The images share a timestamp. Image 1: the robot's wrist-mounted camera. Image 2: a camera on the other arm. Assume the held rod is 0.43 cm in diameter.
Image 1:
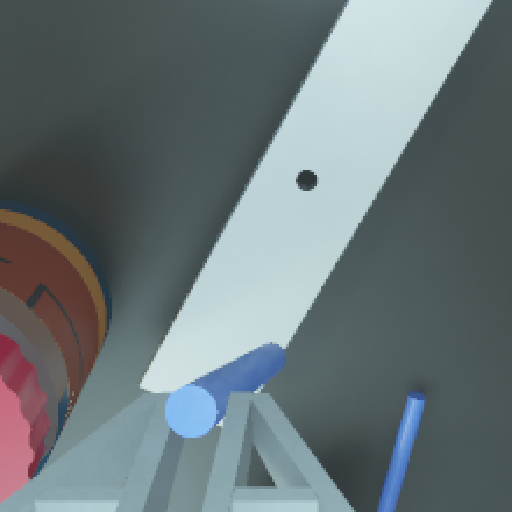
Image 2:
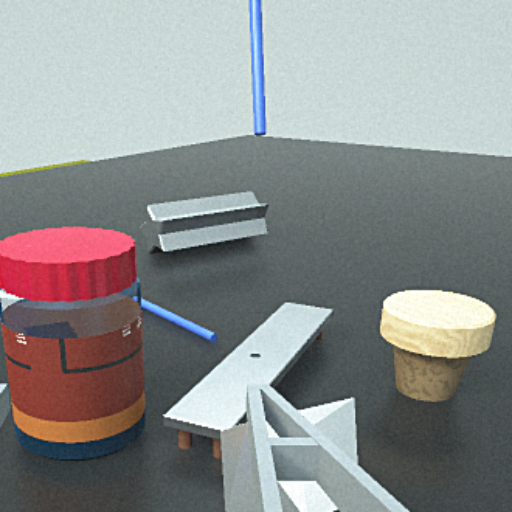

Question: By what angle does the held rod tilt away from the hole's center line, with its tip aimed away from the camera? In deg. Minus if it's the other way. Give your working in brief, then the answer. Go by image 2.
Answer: If it were straight, the held rod would be seen about 84° from end-on
It's seen about 104° from end-on
Its rear end leans 104 - 84 = 20° further from the camera, so its tip points nearer to the camera
Answer: -20
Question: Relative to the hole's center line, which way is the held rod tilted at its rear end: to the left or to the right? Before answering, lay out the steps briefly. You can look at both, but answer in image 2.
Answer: Tip at [260, 133]
30 mm back along its center line: [256, 44]
If it were straight, that would be at [264, 38]
The difference has a component of 7.4 px to the left
At about 2.96 px/mm, that's 7.4 / 2.96 = 2.5 mm
Its rear end leans asin(2.5 / 30) = 5° that way, so its tip points to the right
Answer: left
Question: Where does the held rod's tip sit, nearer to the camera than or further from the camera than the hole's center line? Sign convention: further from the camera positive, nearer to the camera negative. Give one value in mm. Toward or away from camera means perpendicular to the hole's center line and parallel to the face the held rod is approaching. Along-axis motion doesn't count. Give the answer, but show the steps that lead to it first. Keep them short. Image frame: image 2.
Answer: Image 2: tip at [260, 133], hole at [255, 355]
Image 1: tip at [271, 357], hole at [306, 180]
Let g be the gap along the axis, d the offset away from image 2's camera, and s the offset to the right in image 2
s ≈ -1.8 mm
In image 2 it looks 77.7 mm out along the axis: 0.91 g + 0.41 d = 77.7
In image 1 it looks 24.9 mm out along the axis: 0.26 g - 0.96 d + 0.02 s = 24.9
Solving: g = 86.5 mm, d = -2.5 mm
Answer: -2.5
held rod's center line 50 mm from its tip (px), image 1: [221, 390]
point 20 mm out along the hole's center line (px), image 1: [303, 208]
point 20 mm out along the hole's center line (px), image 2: [257, 309]
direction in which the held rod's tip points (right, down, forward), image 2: [0.05, 0.99, 0.10]
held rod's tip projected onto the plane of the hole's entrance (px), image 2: [250, 357]
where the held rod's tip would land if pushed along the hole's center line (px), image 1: [296, 189]
